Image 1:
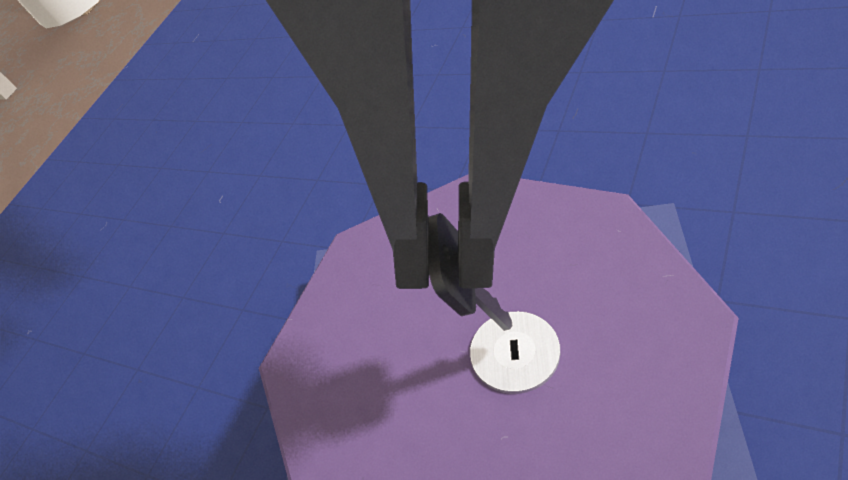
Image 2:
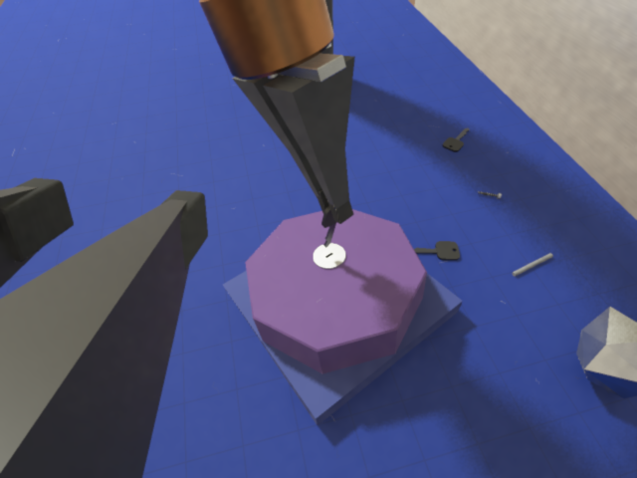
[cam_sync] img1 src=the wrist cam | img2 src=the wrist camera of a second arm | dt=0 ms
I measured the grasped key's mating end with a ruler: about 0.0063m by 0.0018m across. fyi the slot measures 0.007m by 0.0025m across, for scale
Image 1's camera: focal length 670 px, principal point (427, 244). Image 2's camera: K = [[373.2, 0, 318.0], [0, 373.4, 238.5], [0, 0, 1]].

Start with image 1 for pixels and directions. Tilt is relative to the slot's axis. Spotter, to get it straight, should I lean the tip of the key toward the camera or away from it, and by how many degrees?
Toward the camera, 7°
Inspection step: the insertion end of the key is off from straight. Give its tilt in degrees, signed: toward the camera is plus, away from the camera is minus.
-7°
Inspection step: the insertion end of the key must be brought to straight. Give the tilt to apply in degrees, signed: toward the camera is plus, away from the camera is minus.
7°
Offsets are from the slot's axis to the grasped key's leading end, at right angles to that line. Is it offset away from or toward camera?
Away
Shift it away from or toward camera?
Toward
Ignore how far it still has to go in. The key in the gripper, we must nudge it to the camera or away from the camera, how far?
To the camera, 1.9 mm.
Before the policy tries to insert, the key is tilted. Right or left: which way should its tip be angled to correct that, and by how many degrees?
Left, 15 degrees
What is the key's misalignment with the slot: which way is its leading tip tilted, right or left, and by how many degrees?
Right, 15 degrees
